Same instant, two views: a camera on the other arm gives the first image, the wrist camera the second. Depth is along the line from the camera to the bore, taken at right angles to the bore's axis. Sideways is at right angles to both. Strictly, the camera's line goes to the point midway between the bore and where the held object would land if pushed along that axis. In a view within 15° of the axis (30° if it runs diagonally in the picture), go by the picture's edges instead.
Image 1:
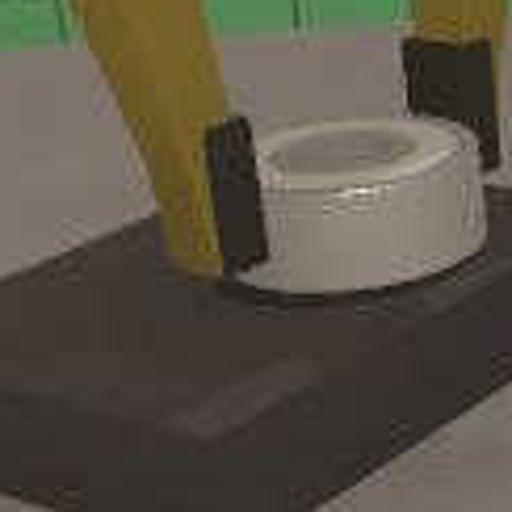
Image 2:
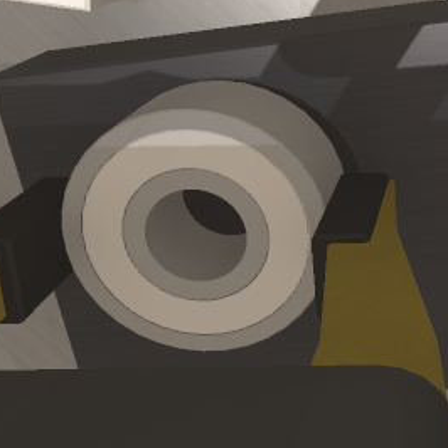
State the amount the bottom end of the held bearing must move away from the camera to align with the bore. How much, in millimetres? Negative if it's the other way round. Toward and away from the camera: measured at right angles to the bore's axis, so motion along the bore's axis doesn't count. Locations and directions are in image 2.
0.3
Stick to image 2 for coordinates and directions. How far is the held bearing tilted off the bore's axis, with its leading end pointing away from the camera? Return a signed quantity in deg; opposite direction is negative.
0
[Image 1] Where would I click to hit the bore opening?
(339, 255)
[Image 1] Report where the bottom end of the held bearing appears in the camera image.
(353, 242)
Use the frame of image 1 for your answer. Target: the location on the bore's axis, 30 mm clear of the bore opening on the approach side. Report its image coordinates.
(315, 67)
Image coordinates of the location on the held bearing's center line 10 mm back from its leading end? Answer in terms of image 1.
(346, 181)
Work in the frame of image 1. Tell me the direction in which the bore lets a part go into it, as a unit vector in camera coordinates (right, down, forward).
[0.06, 0.92, 0.38]
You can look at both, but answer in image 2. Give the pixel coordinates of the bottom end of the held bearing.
(227, 194)
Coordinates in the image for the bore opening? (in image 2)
(242, 198)
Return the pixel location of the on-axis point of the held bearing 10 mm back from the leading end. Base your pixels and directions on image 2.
(207, 221)
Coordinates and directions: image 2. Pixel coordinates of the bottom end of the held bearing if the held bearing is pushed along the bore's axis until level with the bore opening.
(231, 189)
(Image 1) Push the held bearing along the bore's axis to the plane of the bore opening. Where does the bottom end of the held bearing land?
(355, 253)
